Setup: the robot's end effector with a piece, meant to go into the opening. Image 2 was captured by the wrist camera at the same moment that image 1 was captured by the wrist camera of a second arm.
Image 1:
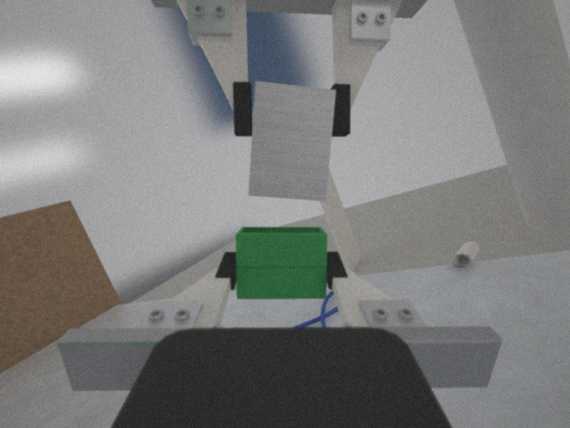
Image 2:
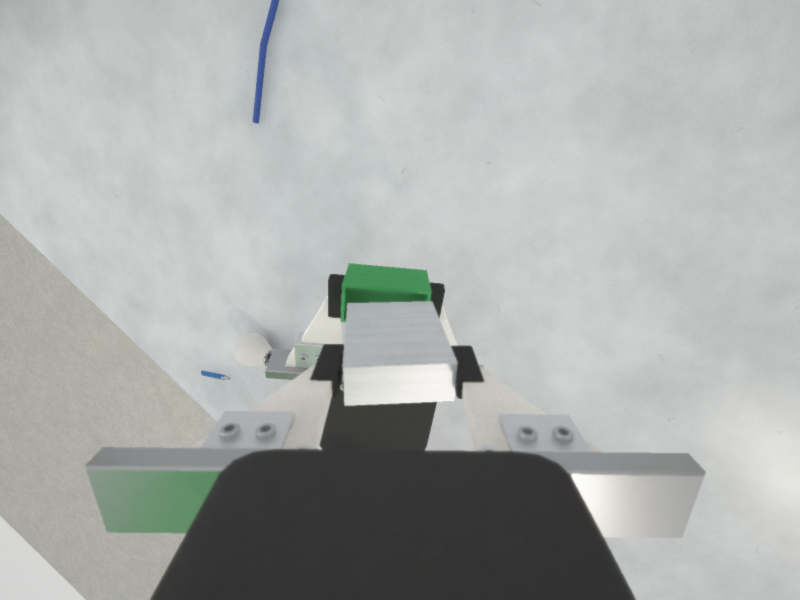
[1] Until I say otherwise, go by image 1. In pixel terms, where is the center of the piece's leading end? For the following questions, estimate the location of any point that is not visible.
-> [286, 197]
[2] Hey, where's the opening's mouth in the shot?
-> [281, 229]
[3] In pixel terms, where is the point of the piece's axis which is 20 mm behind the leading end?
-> [289, 152]
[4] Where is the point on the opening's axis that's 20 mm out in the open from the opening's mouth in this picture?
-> [281, 184]
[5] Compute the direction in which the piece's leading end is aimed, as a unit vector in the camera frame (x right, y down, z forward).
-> [-0.08, 0.99, 0.10]
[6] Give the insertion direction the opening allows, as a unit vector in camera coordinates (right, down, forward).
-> [0.00, 0.99, 0.11]
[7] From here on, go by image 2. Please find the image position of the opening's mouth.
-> [385, 307]
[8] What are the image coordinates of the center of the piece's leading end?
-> [390, 317]
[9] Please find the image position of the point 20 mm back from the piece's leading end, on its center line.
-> [393, 341]
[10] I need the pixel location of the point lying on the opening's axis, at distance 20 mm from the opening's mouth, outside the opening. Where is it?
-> [384, 328]
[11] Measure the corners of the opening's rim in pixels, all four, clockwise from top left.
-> [345, 287], [427, 294], [423, 326], [343, 319]
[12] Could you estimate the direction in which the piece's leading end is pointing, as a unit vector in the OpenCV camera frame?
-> [-0.09, -0.39, 0.92]
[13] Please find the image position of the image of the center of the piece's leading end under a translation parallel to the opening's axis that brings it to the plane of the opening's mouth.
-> [390, 303]
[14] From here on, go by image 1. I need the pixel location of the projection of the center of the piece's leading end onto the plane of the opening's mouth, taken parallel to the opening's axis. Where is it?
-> [286, 229]
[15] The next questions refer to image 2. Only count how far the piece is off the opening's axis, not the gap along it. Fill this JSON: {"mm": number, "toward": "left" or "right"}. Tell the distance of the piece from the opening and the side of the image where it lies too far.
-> {"mm": 2.1, "toward": "right"}
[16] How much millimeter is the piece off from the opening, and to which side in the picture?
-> 2.1 mm to the right
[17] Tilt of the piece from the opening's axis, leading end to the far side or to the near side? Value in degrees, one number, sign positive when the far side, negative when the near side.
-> 1
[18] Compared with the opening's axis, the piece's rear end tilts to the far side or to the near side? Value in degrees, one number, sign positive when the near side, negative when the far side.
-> 1
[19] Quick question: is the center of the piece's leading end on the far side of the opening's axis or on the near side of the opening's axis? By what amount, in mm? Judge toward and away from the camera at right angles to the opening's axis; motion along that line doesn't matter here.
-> 2.0 mm to the near side
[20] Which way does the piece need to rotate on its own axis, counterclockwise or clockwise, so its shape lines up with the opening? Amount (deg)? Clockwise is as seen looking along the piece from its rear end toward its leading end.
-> 5 degrees clockwise
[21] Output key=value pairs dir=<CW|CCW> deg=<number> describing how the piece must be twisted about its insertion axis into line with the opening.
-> dir=CW deg=5
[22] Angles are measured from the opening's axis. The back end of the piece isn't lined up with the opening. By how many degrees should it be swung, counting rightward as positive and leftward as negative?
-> -4°
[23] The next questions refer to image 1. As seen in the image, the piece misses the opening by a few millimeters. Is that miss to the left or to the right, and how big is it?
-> To the right, 2.0 mm
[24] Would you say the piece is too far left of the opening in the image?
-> No
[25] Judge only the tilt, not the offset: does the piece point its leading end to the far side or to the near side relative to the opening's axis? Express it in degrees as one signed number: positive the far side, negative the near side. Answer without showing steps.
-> -1
